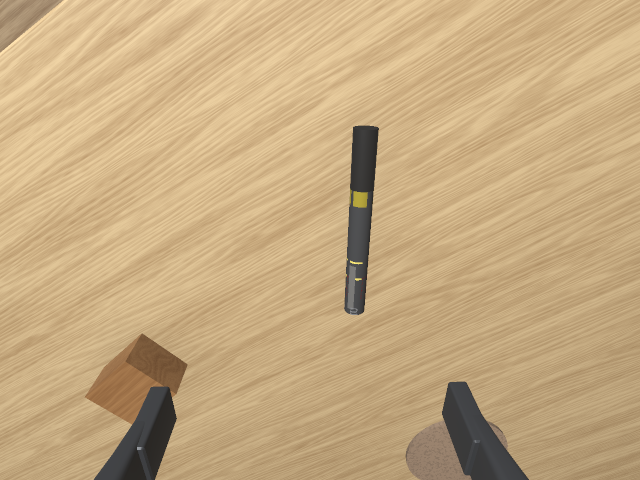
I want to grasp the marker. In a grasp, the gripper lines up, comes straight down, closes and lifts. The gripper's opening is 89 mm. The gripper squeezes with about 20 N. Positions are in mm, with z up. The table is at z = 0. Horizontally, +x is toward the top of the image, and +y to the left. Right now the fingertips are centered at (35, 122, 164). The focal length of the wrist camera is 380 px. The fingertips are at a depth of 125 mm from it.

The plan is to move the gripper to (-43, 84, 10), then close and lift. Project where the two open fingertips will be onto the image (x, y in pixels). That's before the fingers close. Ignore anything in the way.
(302, 309) and (415, 308)

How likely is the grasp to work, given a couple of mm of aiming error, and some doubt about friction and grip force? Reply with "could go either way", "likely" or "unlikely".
could go either way

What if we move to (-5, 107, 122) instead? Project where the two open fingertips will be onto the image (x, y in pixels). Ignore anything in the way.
(248, 388) and (435, 385)
